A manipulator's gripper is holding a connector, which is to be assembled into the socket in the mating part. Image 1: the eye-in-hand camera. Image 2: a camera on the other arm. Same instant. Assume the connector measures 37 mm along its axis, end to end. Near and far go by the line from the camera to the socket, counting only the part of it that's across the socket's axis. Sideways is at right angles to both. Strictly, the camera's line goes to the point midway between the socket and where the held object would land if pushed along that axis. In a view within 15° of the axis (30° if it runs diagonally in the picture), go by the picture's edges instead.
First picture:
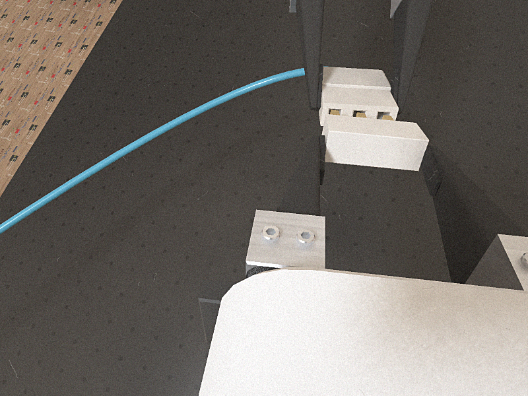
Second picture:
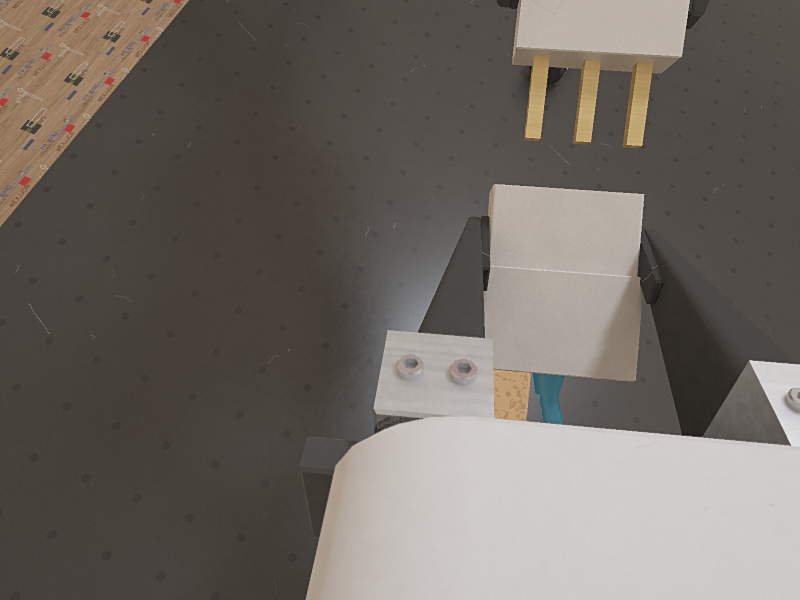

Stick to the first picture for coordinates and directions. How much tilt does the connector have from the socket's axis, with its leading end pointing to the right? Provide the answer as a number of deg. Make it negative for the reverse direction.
-2.1

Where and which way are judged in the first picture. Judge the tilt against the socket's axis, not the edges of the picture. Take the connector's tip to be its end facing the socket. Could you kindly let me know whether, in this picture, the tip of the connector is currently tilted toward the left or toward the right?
The tip is tilted toward the left.

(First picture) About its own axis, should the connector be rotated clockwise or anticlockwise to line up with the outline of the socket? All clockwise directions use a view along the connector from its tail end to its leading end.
Anticlockwise

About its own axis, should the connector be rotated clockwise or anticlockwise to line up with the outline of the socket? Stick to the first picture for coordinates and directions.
Anticlockwise

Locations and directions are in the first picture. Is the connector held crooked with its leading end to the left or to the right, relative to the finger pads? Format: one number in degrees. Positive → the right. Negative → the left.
-3.0

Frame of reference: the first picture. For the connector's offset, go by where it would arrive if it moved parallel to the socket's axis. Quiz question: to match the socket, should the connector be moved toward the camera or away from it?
Away from it

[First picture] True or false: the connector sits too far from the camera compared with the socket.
False

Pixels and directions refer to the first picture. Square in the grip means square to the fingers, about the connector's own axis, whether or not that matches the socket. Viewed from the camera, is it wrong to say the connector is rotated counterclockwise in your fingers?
Yes

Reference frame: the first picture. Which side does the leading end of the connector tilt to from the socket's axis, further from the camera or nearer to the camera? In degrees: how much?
6.2° further

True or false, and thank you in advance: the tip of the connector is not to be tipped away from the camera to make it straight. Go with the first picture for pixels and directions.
True
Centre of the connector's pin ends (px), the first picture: [360, 116]
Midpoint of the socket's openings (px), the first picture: [358, 116]
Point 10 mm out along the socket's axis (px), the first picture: [361, 126]
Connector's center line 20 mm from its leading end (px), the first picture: [367, 133]
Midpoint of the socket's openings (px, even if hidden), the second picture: [563, 193]
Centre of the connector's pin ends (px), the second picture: [581, 142]
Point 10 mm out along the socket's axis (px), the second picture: [566, 154]
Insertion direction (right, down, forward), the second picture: [-0.08, 1.00, 0.01]
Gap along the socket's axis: 11.5 mm
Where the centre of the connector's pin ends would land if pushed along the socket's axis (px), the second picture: [577, 190]
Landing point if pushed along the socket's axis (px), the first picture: [356, 105]
